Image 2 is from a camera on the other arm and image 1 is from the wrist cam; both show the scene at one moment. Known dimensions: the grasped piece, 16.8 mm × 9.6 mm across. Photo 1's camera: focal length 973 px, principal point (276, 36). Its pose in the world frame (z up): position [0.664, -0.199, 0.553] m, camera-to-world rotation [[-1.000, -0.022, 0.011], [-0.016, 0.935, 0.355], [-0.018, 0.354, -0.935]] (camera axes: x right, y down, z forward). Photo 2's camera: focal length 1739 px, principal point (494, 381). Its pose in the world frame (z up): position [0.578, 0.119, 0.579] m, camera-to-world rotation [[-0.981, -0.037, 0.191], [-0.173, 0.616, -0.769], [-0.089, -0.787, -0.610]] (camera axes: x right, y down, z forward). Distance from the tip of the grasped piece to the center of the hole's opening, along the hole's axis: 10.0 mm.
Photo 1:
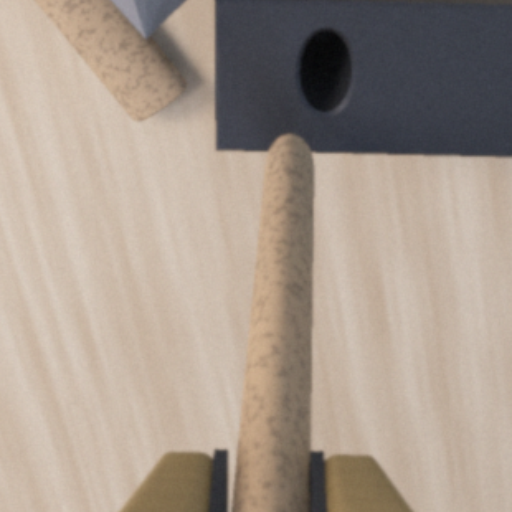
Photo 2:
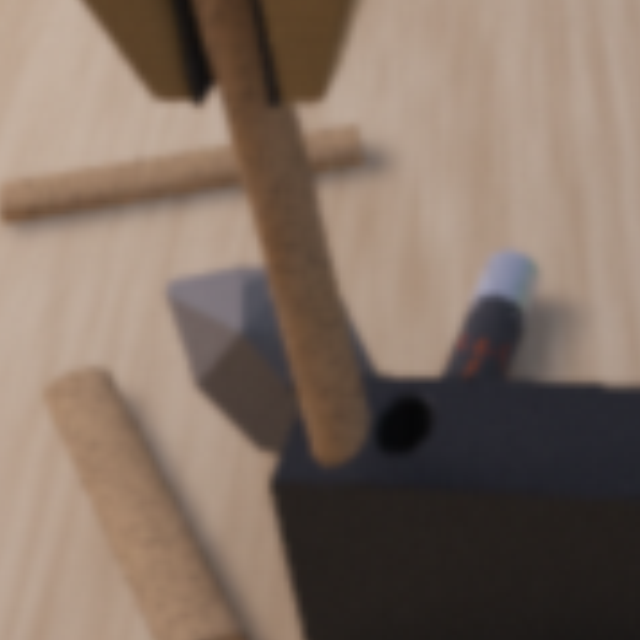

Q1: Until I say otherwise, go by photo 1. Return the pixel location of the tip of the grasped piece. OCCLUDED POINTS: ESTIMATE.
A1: (289, 169)
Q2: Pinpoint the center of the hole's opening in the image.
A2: (325, 73)
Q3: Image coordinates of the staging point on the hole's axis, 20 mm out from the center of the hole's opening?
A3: (328, 117)
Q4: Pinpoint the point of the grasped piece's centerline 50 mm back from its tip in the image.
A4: (279, 354)
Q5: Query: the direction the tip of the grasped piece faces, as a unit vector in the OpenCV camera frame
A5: [0.04, -0.42, 0.91]
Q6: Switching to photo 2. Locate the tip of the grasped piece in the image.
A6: (342, 434)
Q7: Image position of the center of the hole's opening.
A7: (404, 422)
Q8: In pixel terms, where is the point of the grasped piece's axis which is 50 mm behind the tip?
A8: (285, 206)
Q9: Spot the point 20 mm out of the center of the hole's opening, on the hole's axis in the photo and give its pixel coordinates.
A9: (391, 336)
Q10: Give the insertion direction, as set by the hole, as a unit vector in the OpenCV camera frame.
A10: [0.09, 0.79, 0.61]
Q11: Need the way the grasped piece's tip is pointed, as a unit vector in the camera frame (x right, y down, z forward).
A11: [0.12, 0.74, 0.66]
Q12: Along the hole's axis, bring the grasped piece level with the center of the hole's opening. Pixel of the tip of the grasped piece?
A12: (350, 477)
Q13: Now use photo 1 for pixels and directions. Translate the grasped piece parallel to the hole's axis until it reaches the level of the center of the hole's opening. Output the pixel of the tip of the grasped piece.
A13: (290, 146)
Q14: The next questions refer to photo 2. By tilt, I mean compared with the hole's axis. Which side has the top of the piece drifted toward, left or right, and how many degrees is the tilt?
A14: Left, 3°
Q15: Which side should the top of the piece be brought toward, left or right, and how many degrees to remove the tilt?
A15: Right, 3°
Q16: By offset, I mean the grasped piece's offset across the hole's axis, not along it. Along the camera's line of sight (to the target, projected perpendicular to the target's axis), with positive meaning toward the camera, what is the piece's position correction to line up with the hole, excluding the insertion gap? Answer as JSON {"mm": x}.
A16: {"mm": -13.1}
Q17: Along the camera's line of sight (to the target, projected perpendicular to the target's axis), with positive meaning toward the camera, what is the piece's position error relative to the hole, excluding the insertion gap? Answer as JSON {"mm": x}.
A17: {"mm": 13.1}
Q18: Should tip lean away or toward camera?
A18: toward
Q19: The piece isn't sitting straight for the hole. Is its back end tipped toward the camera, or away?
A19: Toward
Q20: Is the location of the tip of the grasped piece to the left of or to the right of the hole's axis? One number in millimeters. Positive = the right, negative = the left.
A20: -11.6
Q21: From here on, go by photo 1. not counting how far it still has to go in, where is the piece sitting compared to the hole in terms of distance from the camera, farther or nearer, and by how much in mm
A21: farther, 15.8 mm
